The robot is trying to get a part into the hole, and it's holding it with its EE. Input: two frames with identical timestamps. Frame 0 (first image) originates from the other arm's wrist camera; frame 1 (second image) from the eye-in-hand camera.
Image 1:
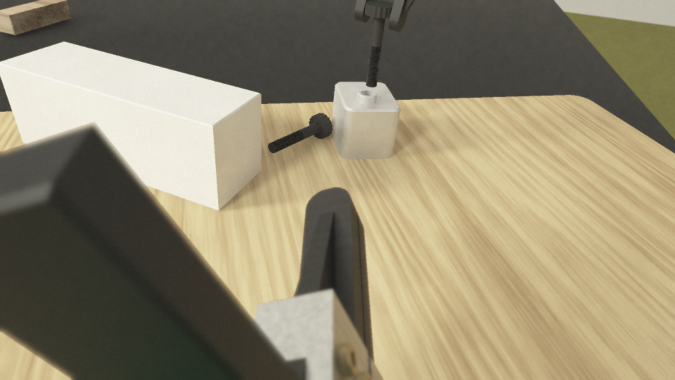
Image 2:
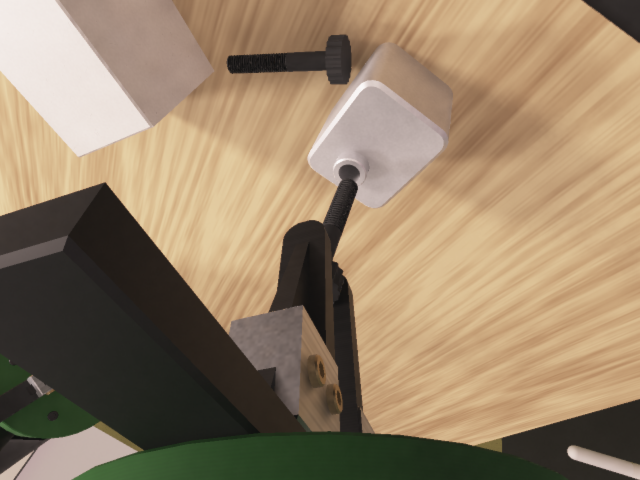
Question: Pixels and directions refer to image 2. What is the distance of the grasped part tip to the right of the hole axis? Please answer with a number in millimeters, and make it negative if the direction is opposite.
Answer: +1.1

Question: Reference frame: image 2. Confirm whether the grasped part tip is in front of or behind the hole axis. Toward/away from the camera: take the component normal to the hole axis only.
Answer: Behind
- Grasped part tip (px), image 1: [371, 85]
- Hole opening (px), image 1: [367, 92]
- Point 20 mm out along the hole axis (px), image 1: [372, 55]
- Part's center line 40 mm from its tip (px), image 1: [380, 5]
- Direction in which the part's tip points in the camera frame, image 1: [-0.07, 0.82, 0.56]
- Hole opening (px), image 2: [349, 173]
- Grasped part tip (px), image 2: [348, 186]
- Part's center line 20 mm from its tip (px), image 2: [331, 229]
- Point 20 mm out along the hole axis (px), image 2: [333, 215]
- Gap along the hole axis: 4.4 mm
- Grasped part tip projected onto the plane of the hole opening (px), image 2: [351, 177]
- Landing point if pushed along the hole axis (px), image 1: [370, 93]
